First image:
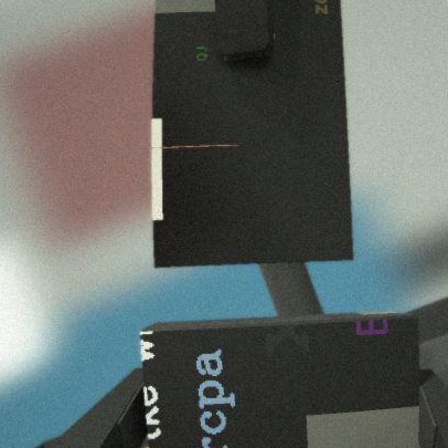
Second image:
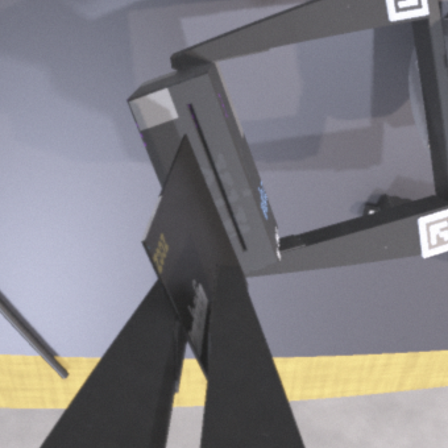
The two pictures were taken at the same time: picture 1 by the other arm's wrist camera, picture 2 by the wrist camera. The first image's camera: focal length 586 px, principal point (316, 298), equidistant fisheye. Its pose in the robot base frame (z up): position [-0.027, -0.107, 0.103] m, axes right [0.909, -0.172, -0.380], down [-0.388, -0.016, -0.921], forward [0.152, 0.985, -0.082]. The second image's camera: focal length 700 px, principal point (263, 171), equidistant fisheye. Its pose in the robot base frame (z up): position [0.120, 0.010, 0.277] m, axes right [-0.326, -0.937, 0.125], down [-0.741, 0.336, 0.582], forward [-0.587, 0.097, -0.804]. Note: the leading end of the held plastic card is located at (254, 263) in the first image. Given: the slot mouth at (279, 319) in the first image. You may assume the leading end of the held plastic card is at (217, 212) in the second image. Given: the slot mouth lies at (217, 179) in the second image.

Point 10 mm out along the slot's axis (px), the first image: (277, 282)
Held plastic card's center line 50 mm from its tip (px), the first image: (249, 84)
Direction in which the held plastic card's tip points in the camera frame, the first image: [0.04, 1.00, 0.03]
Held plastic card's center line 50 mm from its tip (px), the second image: (207, 280)
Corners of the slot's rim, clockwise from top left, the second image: (188, 107), (191, 106), (245, 247), (242, 248)
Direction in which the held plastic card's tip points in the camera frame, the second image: [-0.01, -0.29, 0.96]
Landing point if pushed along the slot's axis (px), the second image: (219, 196)
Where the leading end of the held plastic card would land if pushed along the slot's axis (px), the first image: (257, 320)
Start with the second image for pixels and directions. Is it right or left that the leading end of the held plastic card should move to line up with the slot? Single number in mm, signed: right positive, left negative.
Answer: -1.7
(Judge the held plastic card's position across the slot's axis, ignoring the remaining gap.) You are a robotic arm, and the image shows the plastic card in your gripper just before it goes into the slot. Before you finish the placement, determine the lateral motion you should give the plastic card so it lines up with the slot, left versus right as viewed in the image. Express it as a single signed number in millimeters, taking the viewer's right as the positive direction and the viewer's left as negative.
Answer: -1.7 mm
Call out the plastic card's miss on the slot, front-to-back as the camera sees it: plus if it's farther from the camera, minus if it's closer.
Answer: +5.8 mm
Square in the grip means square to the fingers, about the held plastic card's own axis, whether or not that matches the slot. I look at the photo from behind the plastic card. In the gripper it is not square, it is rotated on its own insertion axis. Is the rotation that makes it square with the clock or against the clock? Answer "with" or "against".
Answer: with
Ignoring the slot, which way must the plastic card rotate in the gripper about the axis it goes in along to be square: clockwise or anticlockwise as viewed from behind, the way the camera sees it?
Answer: clockwise
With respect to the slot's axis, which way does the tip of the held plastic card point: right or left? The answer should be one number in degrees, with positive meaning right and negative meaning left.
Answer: 0
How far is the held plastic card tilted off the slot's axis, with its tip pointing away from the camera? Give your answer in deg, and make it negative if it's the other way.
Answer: 0
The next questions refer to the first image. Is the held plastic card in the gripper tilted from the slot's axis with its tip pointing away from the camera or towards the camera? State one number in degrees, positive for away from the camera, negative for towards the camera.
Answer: 1
